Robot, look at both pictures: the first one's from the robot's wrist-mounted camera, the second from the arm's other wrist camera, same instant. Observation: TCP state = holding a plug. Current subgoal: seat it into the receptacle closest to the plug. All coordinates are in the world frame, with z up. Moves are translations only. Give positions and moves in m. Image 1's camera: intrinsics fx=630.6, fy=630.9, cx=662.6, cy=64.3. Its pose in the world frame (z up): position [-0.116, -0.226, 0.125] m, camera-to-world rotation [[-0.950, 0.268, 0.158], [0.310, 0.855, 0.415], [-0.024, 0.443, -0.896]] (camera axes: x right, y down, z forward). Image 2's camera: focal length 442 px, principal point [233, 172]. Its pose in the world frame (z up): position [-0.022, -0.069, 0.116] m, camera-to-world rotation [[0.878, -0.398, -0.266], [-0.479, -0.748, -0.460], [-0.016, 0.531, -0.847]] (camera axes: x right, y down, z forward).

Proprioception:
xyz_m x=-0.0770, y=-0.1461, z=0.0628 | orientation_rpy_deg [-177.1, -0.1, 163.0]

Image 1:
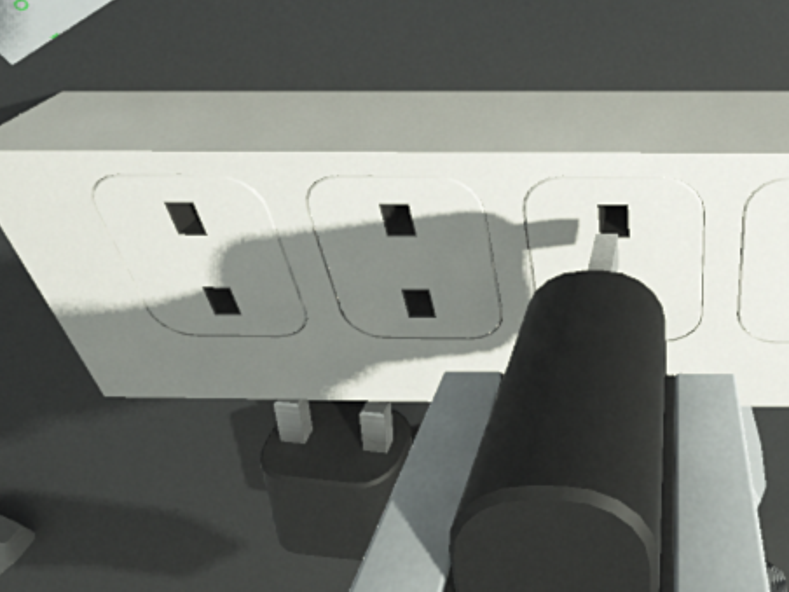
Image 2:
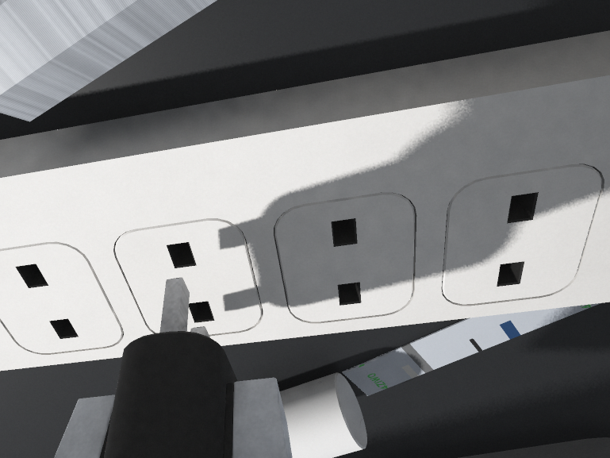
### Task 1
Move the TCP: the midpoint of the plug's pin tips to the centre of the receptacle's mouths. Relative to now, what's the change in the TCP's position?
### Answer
x=-0.0004, y=0.0001, z=-0.0085
